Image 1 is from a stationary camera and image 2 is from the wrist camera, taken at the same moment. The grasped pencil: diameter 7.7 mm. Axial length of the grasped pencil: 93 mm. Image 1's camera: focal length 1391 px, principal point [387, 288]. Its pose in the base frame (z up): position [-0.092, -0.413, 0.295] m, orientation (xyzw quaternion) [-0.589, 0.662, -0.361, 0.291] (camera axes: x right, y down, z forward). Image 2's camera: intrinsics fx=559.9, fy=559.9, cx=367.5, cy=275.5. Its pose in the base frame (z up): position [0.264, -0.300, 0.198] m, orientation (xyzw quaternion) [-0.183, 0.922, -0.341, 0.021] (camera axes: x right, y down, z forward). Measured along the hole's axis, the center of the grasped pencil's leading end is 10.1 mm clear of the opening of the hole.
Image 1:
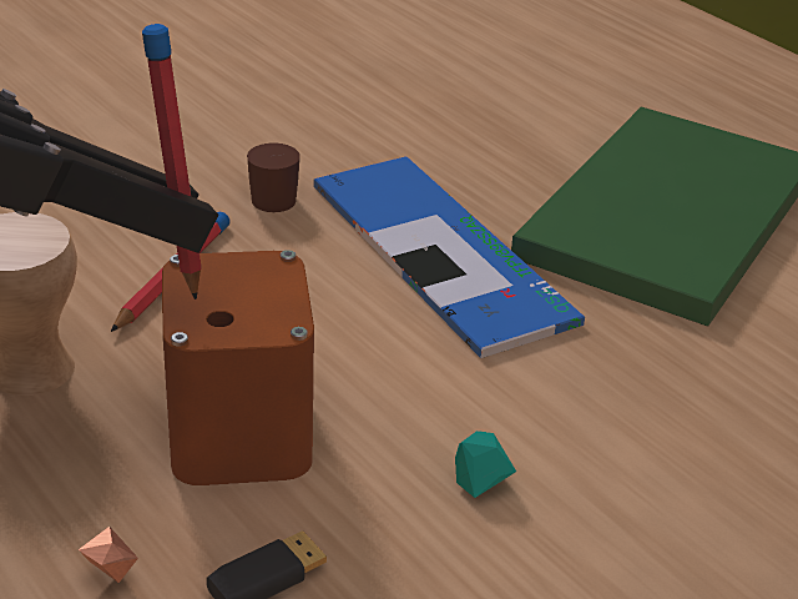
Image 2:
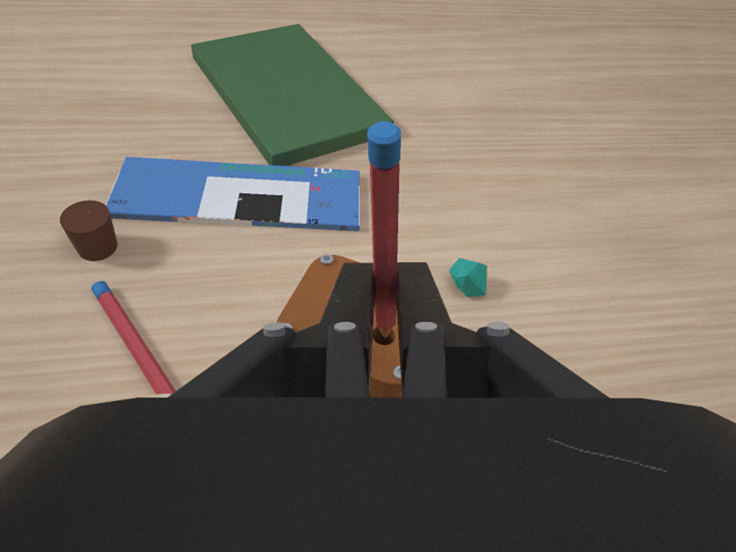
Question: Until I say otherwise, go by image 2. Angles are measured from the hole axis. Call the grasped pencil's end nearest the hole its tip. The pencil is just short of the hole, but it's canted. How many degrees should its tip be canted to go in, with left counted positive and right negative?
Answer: +6°
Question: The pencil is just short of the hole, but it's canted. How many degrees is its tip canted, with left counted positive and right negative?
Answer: -6°
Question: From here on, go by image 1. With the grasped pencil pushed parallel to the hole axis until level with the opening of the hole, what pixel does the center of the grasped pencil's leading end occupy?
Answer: [196, 323]
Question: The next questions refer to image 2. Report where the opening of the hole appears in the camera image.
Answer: [383, 335]
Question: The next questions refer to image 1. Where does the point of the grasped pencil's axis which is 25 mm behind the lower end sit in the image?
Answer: [185, 231]
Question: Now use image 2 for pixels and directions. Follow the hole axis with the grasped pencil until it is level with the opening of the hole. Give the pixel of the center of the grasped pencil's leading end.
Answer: [382, 353]
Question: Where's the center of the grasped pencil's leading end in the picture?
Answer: [385, 338]
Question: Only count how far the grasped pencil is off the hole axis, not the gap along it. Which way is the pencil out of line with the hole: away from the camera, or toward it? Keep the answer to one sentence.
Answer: It is out of line toward the camera.
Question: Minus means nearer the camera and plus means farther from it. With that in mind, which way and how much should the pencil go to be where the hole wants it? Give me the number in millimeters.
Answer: +8.2 mm
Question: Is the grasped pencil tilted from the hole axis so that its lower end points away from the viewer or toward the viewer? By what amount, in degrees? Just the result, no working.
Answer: away, 4°
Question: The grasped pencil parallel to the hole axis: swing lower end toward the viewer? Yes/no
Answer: yes
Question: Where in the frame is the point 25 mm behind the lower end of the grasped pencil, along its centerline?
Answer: [385, 299]
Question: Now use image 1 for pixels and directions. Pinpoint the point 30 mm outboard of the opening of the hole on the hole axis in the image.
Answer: [217, 243]
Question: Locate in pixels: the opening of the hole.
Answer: [220, 318]
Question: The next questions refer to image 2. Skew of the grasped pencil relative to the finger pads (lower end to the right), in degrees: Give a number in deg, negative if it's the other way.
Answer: 0
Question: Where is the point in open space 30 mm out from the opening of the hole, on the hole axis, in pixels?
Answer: [393, 286]
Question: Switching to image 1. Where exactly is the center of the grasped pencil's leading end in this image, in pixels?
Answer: [195, 298]
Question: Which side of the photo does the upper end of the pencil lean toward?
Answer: The left.
